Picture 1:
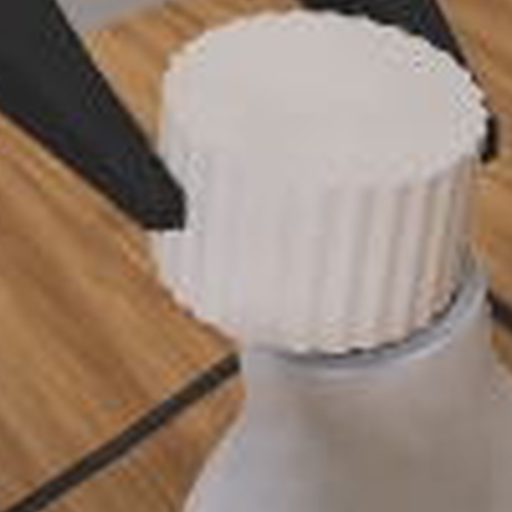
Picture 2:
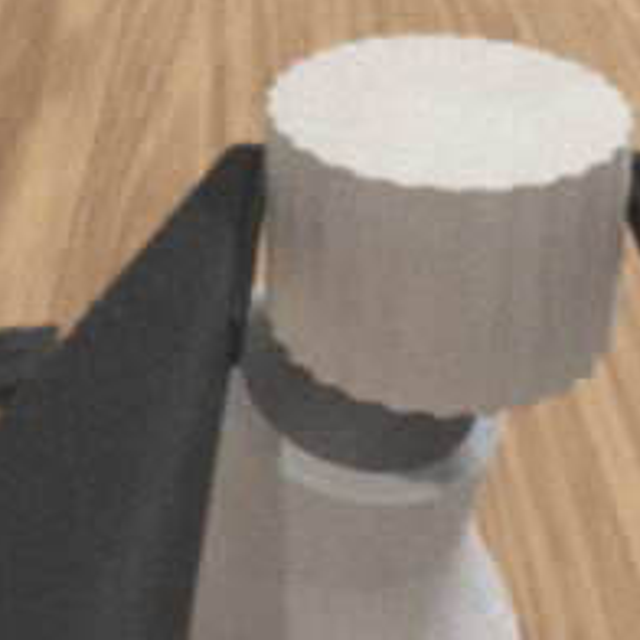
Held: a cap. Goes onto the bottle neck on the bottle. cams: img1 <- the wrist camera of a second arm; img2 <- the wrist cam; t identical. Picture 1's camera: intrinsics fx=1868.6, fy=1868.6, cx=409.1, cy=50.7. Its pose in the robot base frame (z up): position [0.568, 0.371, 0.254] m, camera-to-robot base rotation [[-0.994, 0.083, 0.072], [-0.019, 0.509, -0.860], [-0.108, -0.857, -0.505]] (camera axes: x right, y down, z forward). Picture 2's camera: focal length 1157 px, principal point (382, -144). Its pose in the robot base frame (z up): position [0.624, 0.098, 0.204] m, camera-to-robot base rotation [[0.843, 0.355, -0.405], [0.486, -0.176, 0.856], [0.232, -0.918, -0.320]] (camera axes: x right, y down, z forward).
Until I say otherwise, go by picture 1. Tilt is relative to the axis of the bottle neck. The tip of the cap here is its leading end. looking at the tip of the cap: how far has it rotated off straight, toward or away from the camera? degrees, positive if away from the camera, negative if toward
+2°
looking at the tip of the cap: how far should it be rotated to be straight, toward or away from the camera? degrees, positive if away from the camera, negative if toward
-2°
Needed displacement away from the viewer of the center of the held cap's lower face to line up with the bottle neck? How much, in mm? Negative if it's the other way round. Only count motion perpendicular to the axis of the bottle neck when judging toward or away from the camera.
+4.0
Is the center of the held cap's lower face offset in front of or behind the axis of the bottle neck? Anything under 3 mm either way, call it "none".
in front
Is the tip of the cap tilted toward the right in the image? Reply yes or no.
no
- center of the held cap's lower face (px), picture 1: (306, 251)
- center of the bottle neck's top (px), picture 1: (356, 286)
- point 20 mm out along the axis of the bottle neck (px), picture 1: (335, 149)
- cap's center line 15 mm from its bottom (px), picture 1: (320, 145)
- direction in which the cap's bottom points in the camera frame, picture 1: [-0.13, 0.85, 0.51]
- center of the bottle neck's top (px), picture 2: (360, 369)
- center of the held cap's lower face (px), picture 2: (439, 297)
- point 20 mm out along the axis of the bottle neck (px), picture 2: (406, 211)
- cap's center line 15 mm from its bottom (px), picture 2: (445, 164)
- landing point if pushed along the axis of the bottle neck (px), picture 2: (418, 367)
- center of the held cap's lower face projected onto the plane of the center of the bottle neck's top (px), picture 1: (317, 314)
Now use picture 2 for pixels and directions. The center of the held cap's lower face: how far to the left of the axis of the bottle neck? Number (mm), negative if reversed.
-5.7
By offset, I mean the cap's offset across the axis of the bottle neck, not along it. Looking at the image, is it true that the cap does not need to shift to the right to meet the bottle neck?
Yes
